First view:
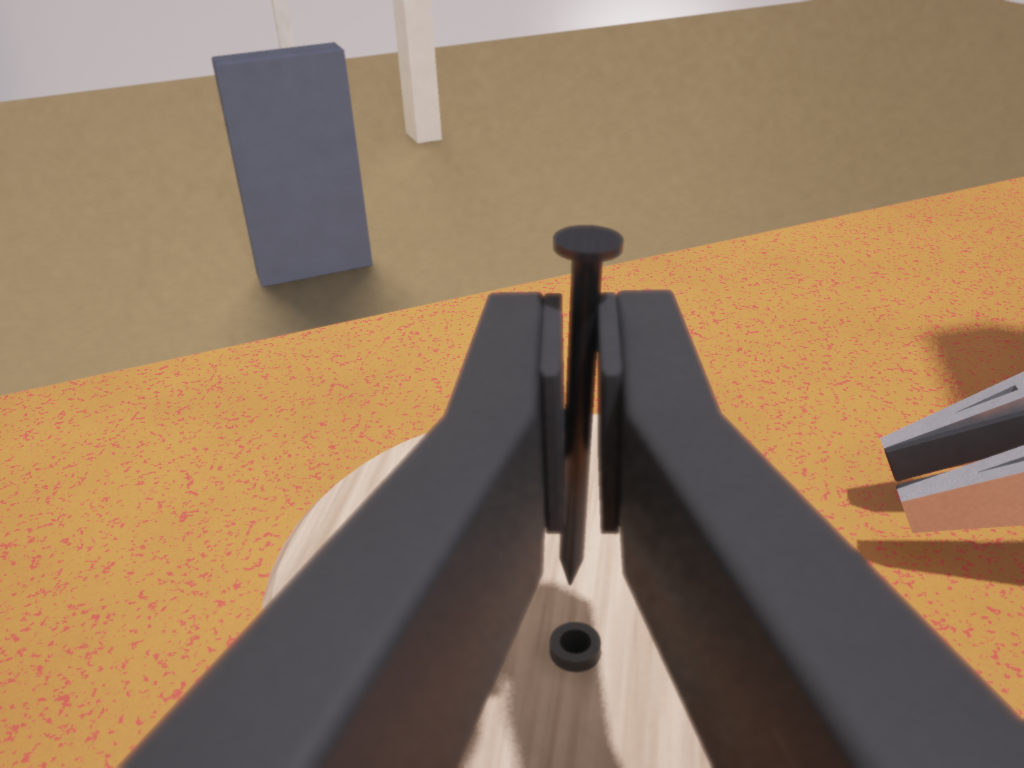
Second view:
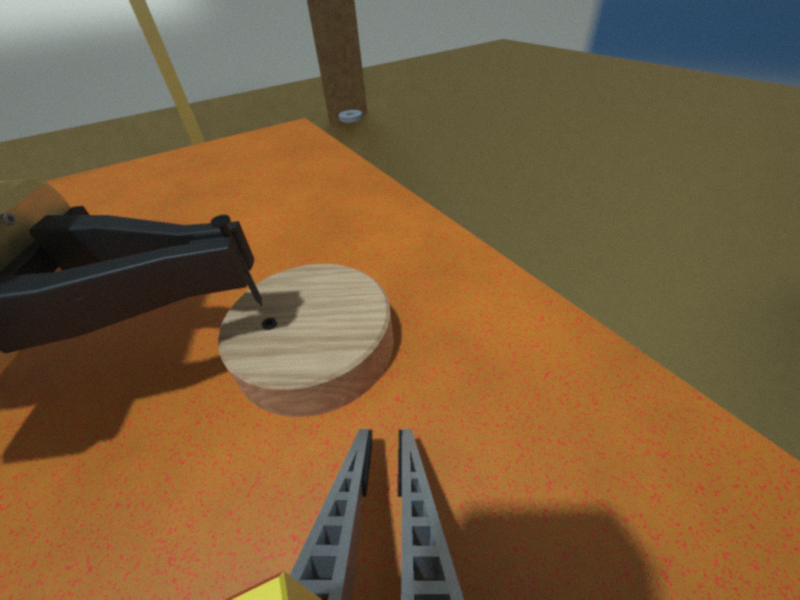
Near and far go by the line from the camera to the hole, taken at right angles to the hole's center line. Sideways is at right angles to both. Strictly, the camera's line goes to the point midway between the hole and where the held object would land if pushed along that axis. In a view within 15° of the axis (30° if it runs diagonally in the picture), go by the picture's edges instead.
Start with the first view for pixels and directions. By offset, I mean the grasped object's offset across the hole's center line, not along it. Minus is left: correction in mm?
0.7 mm
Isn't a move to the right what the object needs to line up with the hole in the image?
Yes
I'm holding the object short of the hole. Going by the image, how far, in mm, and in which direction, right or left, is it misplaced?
0.7 mm, left
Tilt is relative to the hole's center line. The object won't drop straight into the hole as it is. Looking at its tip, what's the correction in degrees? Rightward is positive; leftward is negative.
+2°
